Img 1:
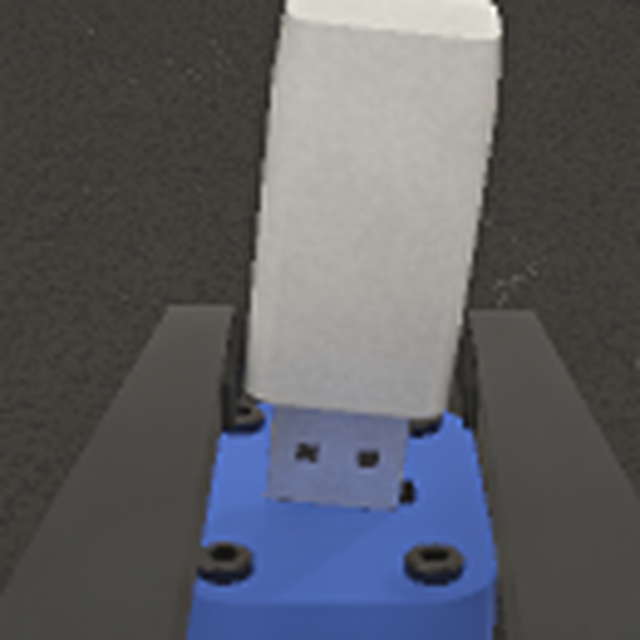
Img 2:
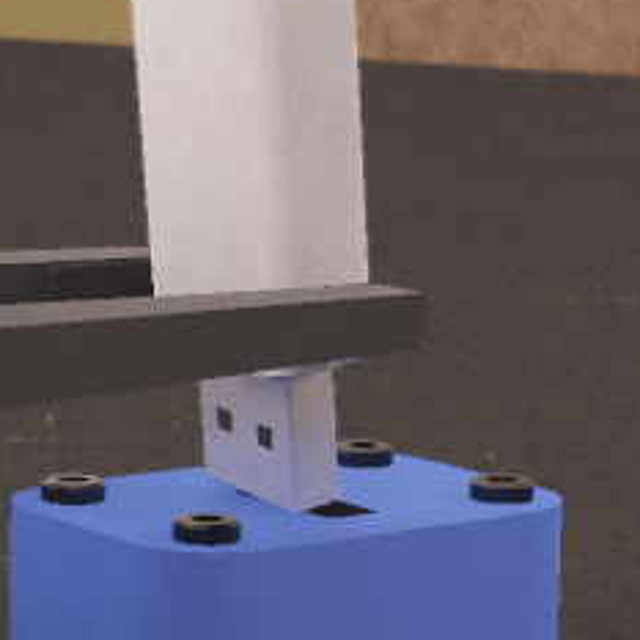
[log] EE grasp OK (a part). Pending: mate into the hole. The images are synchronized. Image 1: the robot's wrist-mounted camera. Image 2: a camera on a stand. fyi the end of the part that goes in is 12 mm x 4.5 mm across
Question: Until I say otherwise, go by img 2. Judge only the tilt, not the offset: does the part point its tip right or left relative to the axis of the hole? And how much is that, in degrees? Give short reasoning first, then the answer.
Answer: Tip at [271, 488]
30 mm back along its center line: [249, 121]
If it were straight, that would be at [280, 108]
The difference has a component of 30.4 px left
At about 13.04 px/mm, that's 30.4 / 13.04 = 2.3 mm
Its top leans asin(2.3 / 30) = 4° that way, so its tip points right
=> right, 4°
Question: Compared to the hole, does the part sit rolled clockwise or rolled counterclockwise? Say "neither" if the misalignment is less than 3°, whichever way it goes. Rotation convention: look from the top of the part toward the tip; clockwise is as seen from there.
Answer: neither
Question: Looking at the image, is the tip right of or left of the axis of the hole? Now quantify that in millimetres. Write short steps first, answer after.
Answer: Tip at [271, 488], hole at [305, 501]
Gap along the axis ≈ 1.1 mm
Pushed straight in, it lands at [271, 501]
Its miss has a component of 34.1 px left
Scale that way ≈ 12.66 px/mm
Offset = 34.1 / 12.66 = 2.7 mm
=> left, 2.7 mm
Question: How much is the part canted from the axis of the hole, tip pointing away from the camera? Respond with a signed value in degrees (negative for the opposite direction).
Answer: 11
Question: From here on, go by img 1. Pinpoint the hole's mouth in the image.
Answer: [347, 491]
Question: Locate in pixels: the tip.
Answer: [331, 491]
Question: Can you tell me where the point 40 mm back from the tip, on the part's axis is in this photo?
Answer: [383, 87]
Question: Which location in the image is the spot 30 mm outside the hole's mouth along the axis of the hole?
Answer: [351, 178]
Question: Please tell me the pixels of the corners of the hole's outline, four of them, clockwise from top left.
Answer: [280, 478], [413, 479], [416, 503], [278, 503]
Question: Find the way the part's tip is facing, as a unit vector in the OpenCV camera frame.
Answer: [-0.11, 0.90, 0.43]
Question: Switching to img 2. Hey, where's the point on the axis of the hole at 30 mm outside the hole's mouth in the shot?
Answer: [315, 122]
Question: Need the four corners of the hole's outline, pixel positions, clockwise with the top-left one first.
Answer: [233, 491], [281, 485], [380, 512], [330, 518]
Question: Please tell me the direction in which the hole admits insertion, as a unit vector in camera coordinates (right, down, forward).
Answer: [-0.02, 0.99, 0.16]
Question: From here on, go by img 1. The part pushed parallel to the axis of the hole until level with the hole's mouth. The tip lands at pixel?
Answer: [331, 502]
